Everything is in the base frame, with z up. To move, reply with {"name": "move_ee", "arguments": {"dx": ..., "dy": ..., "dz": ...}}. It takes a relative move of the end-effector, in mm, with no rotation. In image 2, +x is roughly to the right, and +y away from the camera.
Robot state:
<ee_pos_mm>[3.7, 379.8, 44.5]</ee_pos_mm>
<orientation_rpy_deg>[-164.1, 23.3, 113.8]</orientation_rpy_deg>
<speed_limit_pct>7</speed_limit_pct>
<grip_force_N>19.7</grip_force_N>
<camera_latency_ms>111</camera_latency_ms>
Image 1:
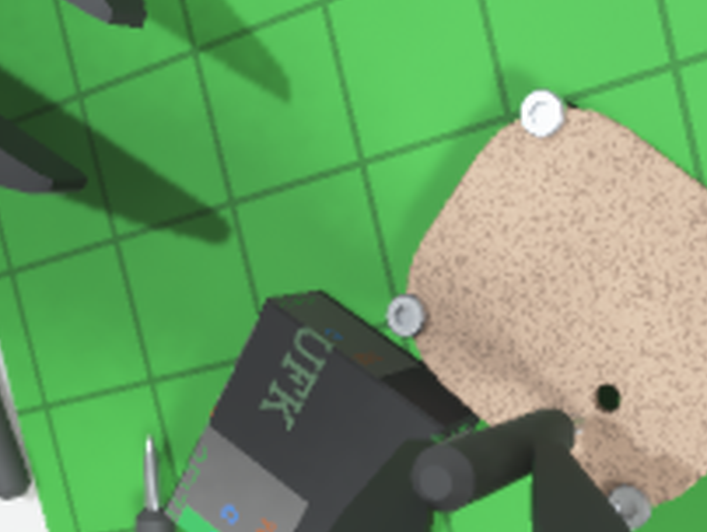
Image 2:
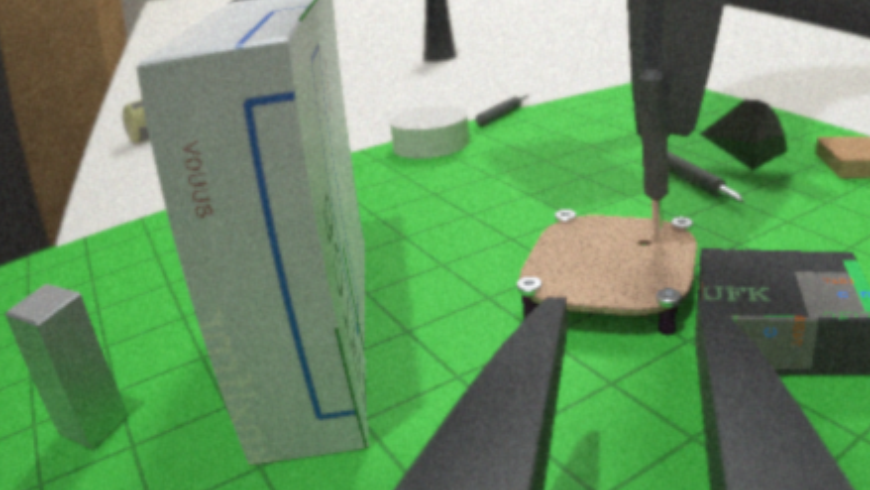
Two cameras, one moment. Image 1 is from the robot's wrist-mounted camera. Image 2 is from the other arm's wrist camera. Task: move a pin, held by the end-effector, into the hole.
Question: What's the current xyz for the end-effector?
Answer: [3.7, 379.8, 44.5]
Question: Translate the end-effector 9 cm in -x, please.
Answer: {"name": "move_ee", "arguments": {"dx": -90.0, "dy": 0.0, "dz": 0.0}}
